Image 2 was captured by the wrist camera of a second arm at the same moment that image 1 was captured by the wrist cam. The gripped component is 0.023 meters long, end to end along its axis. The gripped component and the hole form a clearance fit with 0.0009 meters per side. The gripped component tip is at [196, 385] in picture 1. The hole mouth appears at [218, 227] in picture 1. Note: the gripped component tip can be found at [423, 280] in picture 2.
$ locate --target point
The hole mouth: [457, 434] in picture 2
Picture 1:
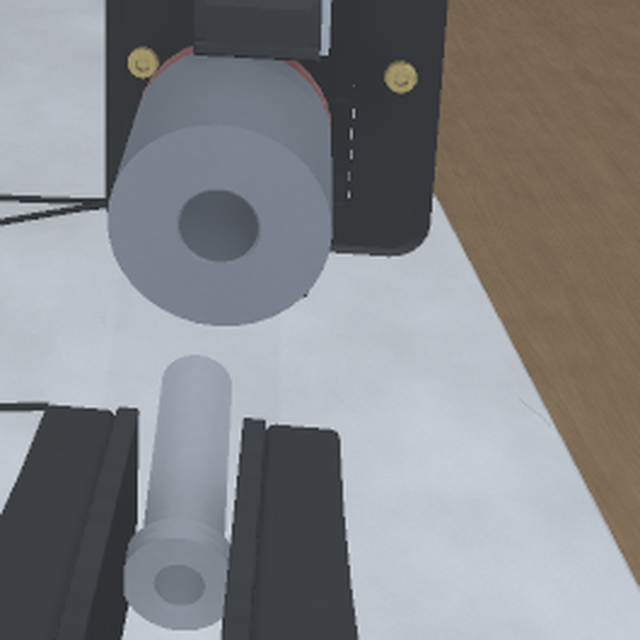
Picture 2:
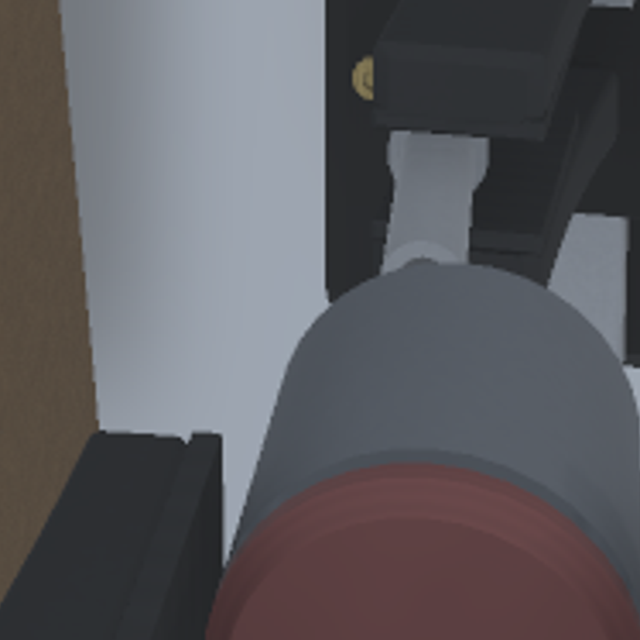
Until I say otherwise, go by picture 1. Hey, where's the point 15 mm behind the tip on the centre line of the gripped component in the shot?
[186, 506]
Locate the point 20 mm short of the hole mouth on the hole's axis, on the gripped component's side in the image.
[201, 340]
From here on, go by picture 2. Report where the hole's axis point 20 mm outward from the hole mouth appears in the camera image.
[476, 286]
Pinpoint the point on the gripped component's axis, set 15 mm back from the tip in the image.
[434, 188]
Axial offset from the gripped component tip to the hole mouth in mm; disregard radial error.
20.9 mm
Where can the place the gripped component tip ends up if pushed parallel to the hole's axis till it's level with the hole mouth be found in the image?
[394, 433]
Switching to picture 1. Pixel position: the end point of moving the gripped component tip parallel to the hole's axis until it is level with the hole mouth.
[215, 262]
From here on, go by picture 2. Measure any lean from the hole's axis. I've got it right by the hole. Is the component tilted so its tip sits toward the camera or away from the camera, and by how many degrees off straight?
Tip away from the camera, 2°
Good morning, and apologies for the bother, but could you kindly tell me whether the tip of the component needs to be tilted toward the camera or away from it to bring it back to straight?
Toward
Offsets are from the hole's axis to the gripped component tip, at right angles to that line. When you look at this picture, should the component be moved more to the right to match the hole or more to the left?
right
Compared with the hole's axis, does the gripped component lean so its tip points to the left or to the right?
Right
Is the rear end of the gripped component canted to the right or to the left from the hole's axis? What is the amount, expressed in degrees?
2 degrees left
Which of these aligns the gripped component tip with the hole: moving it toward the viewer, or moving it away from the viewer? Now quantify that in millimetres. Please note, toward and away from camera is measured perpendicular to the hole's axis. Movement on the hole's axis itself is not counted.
0.8 mm toward
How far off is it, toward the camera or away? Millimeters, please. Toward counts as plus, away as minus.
-0.8 mm
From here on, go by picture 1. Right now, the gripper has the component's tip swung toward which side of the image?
Left
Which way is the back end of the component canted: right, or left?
It's canted right.
